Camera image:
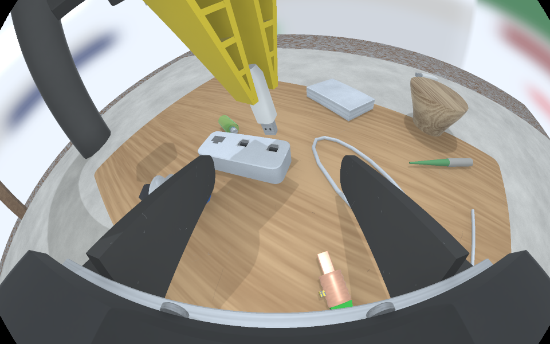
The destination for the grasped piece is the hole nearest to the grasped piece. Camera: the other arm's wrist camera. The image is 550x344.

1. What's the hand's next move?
Swing the grasped piece's upper end 8° to the right and 2° further from the camera, pivoting on its tip. Move the grasped piece 1.3 mm to the left and 0.7 mm further from the camera. Then slide it straight in.

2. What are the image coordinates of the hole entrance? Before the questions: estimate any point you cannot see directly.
(273, 147)

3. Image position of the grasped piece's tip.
(272, 131)

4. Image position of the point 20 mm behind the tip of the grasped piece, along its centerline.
(263, 109)

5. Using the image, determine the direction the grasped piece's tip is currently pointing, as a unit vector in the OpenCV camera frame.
[0.25, 0.58, 0.78]

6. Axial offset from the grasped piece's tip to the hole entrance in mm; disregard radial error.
15.9 mm

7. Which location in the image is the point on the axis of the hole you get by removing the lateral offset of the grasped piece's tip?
(270, 131)

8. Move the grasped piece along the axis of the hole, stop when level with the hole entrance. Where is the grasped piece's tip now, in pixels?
(274, 148)
